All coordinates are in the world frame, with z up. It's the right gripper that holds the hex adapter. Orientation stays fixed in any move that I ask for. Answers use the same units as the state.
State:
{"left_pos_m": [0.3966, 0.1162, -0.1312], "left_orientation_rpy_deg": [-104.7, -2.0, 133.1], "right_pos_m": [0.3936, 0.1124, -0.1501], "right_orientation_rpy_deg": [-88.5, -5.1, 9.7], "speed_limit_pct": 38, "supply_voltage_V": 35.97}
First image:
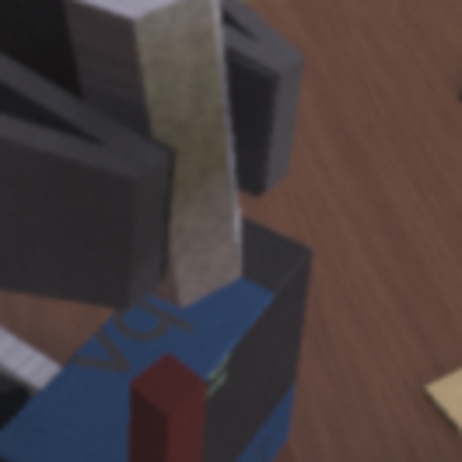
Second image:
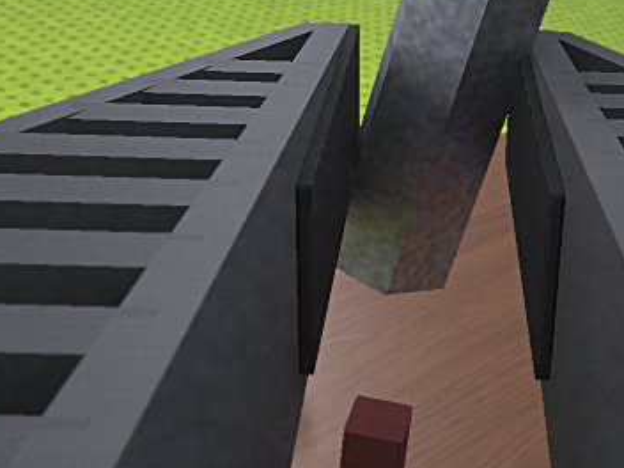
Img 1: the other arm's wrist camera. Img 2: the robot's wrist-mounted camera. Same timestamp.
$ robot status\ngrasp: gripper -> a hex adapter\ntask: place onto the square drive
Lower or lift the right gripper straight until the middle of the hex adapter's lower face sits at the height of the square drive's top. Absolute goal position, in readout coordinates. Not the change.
[0.3936, 0.1124, -0.1690]
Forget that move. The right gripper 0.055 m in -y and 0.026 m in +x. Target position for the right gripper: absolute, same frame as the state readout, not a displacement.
[0.4196, 0.0574, -0.1501]
